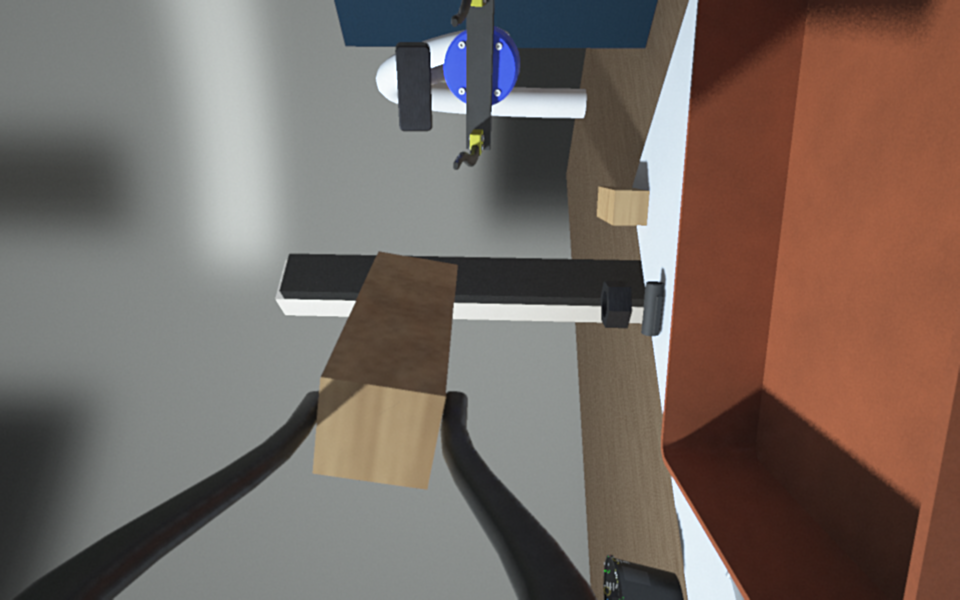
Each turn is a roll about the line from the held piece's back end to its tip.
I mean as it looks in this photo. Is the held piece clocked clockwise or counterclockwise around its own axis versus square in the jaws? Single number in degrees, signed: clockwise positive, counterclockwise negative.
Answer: 10.4
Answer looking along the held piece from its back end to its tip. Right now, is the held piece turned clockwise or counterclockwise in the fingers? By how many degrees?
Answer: clockwise, 10.4°
